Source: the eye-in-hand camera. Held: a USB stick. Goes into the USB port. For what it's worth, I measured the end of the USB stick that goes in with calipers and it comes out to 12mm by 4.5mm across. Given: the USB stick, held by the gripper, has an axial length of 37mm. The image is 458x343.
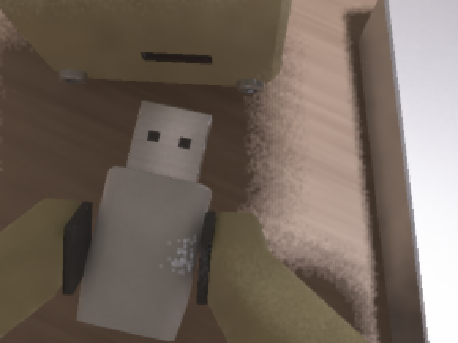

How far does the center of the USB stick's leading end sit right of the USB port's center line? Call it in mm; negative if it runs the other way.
0.8

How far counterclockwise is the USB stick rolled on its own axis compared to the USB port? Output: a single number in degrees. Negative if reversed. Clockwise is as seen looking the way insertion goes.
-1

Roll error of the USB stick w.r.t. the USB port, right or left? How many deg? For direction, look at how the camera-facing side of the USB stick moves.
1° right

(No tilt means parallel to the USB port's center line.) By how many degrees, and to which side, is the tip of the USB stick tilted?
9° to the right

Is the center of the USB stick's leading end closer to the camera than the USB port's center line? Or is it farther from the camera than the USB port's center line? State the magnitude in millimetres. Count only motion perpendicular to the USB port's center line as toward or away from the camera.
8.8 mm closer

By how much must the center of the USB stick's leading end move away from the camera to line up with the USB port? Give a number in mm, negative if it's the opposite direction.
8.8
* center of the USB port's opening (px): x=176, y=58
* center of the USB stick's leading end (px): x=177, y=109
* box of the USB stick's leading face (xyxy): [141, 99, 212, 120]
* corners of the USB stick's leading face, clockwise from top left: x=141, y=99, x=212, y=114, x=212, y=120, x=144, y=105
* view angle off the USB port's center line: 74°
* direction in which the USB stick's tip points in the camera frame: [0.21, -0.96, 0.16]
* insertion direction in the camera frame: [0.06, -0.99, 0.15]
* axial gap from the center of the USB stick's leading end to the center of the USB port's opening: 11.5 mm
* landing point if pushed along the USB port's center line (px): x=182, y=44
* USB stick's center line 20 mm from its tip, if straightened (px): x=169, y=228
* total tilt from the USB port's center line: 9°
